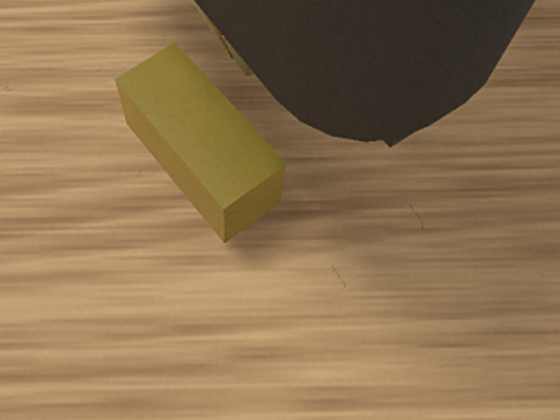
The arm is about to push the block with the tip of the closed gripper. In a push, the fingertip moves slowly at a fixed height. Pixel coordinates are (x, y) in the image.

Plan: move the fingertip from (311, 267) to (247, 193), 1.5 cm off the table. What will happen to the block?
It slides along with almost no turn.
